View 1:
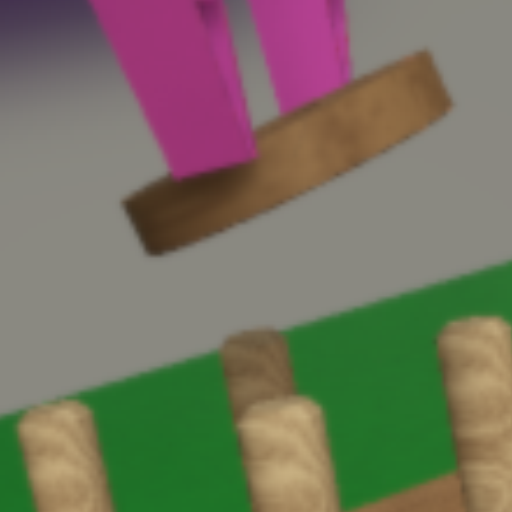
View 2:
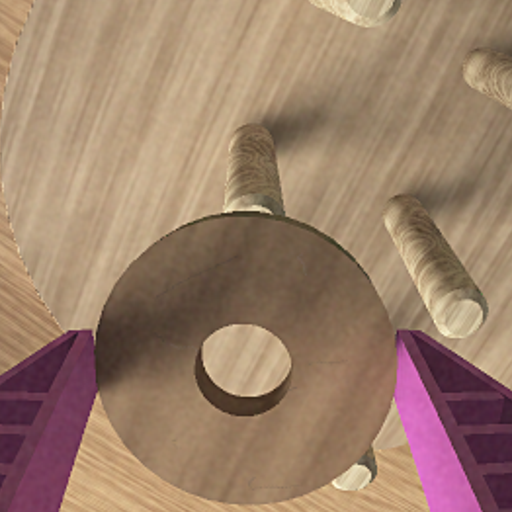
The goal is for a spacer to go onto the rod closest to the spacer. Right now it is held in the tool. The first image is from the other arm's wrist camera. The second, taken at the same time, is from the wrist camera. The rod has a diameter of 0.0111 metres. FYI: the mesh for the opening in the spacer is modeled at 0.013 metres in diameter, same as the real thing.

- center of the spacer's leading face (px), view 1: (299, 181)
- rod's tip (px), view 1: (276, 404)
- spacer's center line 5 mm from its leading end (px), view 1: (281, 143)
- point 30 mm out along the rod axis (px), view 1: (230, 168)
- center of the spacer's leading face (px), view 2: (247, 354)
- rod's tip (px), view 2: (254, 226)
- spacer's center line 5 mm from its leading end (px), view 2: (244, 365)
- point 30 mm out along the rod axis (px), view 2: (257, 309)
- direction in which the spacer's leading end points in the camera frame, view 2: [0.07, -0.27, 0.96]
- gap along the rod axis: 27.1 mm
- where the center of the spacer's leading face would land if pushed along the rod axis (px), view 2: (246, 273)
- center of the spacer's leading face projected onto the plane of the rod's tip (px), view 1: (340, 398)

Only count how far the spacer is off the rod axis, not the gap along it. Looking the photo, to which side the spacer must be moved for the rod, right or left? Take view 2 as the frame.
Right

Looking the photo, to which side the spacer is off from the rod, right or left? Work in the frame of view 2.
Left

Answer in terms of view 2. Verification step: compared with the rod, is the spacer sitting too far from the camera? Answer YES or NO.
YES

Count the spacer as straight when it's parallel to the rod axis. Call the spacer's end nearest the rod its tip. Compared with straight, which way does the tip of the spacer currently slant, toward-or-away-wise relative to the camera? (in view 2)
Away from the camera

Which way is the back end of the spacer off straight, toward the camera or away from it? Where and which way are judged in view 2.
Toward the camera, by 14°.

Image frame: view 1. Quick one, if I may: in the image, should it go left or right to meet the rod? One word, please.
left
